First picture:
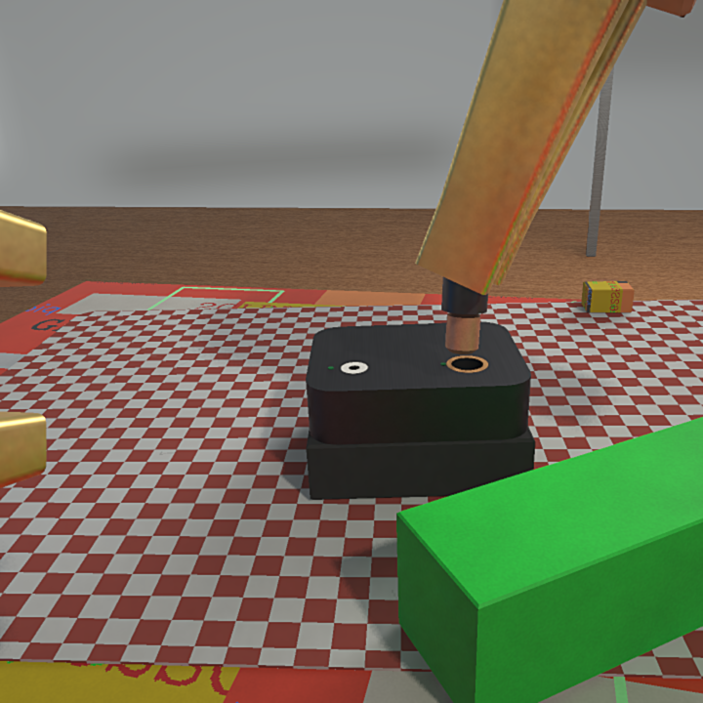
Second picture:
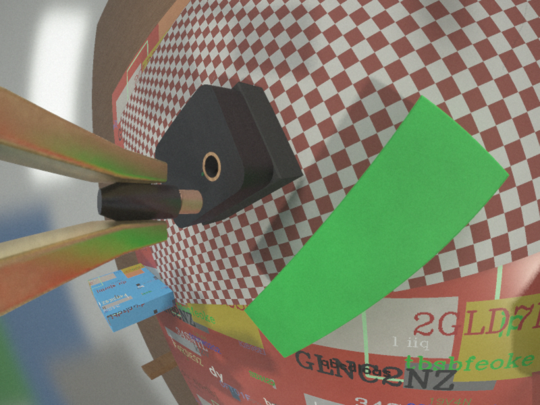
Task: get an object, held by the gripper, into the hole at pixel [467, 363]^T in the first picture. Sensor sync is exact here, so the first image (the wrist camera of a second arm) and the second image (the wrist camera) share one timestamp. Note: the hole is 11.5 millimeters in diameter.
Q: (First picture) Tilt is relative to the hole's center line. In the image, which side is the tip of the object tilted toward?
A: Left
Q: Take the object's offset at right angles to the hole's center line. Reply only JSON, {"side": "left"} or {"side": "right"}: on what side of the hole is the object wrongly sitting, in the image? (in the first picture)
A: {"side": "left"}
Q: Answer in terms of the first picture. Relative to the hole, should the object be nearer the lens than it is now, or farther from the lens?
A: Farther
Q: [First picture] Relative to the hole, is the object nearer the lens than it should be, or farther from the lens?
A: Nearer
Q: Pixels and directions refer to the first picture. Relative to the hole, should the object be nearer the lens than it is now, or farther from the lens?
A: Farther
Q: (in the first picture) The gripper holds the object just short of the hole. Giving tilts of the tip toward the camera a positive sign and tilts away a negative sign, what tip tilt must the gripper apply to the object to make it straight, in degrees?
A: -10°
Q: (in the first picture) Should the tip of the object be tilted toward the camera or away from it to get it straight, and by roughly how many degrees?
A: Away from the camera, 10°
